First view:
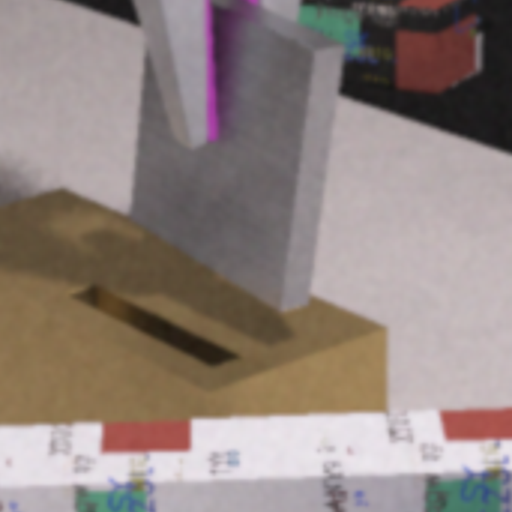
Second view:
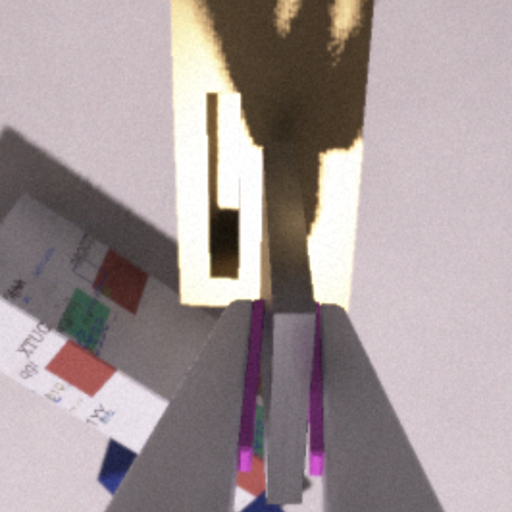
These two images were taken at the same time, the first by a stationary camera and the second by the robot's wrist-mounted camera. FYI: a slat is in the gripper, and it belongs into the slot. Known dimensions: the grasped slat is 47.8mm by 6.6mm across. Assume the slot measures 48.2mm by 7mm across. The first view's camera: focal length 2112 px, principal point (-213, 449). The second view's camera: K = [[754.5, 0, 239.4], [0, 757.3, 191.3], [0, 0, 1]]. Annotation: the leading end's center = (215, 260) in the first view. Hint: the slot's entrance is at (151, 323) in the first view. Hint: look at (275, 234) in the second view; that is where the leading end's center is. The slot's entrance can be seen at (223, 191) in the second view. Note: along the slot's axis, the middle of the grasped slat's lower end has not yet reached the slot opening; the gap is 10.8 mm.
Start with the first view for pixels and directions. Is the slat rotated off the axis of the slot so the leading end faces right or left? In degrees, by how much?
Left, 8°
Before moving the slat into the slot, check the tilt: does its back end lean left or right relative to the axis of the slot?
Right
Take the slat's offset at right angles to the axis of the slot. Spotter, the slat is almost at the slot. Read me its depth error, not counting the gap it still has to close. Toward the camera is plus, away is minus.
-3.7 mm
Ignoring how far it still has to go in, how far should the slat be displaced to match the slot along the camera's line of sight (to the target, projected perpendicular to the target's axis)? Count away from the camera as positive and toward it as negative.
-3.7 mm
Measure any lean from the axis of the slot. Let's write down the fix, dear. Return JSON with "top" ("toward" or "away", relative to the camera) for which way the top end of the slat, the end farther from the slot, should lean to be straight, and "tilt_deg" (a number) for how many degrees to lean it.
{"top": "away", "tilt_deg": 3}
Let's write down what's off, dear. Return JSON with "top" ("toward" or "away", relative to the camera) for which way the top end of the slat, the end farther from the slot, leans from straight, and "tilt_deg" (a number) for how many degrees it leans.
{"top": "toward", "tilt_deg": 3}
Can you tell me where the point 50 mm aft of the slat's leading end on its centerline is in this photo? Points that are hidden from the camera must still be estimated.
(243, 11)
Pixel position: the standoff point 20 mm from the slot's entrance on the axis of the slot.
(146, 227)
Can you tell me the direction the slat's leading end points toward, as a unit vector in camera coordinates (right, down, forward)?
[0.00, 0.87, 0.50]
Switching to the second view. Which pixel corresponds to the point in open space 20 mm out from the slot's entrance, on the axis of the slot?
(214, 235)
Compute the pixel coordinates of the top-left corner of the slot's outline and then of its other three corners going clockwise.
(207, 93), (239, 94), (238, 278), (210, 277)
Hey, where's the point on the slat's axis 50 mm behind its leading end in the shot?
(288, 415)
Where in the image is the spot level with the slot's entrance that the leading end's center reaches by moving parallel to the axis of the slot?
(276, 210)
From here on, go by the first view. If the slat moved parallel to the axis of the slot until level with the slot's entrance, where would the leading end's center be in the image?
(217, 311)
